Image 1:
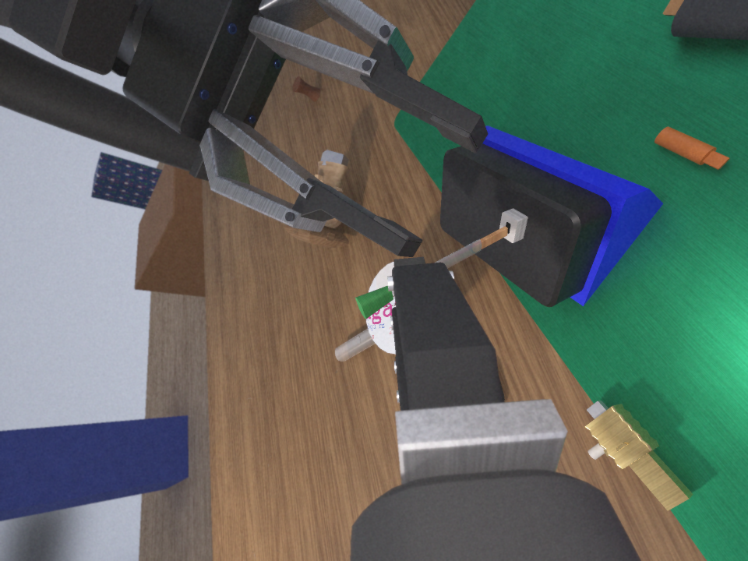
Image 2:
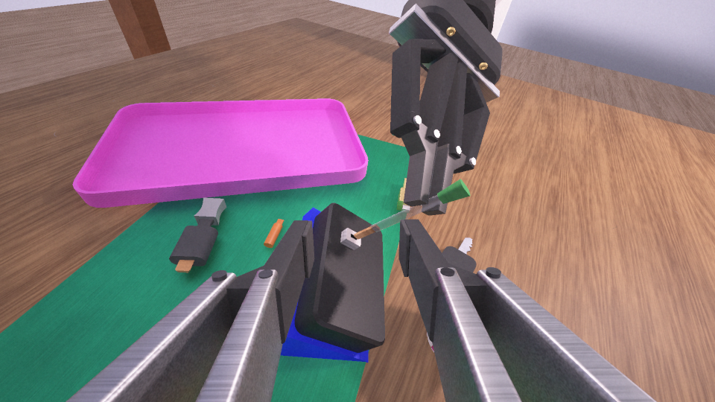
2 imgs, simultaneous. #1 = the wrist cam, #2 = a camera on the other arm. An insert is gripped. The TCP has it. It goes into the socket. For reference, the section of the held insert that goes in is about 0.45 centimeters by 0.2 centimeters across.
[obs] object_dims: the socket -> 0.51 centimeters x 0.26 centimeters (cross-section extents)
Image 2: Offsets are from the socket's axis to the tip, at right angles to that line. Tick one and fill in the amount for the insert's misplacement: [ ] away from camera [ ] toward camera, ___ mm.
Away from camera, 0.9 mm
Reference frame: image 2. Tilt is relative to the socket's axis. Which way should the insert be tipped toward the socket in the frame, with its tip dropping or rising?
dropping
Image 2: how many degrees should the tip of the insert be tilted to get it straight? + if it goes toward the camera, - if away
-4°
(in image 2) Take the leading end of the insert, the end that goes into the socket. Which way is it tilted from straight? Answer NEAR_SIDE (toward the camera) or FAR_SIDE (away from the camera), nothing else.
NEAR_SIDE
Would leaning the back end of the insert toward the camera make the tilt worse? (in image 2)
No
